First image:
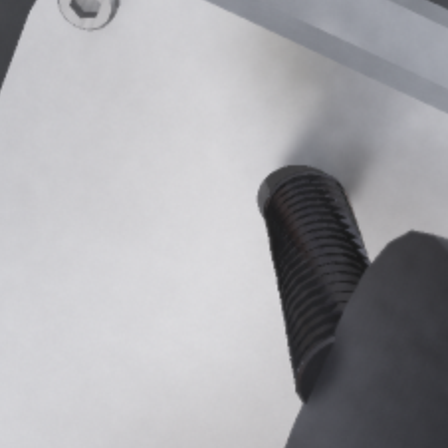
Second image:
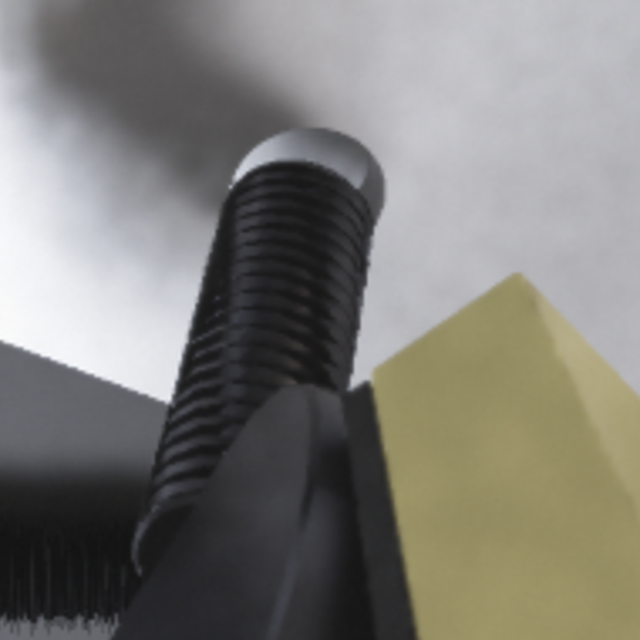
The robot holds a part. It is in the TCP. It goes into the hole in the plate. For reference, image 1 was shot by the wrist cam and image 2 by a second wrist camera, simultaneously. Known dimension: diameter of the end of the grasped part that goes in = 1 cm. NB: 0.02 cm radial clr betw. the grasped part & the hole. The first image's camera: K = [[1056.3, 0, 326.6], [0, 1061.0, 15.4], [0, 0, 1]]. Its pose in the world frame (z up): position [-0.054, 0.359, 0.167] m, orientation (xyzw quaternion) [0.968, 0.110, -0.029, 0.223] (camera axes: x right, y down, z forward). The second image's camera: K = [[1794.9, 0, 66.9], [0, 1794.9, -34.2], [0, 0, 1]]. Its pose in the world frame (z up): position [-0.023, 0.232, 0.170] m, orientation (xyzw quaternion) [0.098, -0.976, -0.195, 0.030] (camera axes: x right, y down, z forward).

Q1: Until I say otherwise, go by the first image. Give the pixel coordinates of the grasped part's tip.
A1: (306, 207)

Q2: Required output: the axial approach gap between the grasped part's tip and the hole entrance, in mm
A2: 1.7 mm

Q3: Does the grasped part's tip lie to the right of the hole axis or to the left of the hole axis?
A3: Right

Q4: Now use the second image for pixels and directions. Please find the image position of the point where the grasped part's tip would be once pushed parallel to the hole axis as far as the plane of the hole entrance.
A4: (294, 205)

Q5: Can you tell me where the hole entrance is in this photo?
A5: (307, 196)

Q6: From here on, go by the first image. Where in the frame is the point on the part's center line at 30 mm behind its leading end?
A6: (351, 378)

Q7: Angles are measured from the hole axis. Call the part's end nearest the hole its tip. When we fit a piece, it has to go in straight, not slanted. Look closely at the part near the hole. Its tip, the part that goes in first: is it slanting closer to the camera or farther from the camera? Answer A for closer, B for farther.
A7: B

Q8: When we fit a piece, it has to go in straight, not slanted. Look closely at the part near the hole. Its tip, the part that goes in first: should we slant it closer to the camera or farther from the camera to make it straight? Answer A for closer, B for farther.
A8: A

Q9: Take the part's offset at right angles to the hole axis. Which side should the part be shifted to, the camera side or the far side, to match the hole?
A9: The far side, 0.8 mm.

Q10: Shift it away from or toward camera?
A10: Away

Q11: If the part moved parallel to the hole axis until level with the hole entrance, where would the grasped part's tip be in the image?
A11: (308, 198)

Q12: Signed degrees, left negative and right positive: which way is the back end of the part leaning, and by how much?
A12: +13.2°

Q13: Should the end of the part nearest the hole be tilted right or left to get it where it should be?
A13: right

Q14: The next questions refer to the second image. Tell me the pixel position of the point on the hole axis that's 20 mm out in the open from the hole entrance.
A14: (359, 378)

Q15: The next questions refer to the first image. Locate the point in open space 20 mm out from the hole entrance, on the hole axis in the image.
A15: (275, 321)

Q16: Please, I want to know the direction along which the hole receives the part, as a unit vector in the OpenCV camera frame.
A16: [0.11, -0.43, 0.90]

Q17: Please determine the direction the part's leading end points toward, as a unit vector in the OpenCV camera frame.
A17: [-0.15, -0.33, 0.93]

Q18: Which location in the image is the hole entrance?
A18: (301, 202)

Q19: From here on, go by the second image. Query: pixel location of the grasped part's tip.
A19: (297, 218)

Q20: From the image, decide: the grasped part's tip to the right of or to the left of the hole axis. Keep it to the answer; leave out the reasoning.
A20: Left
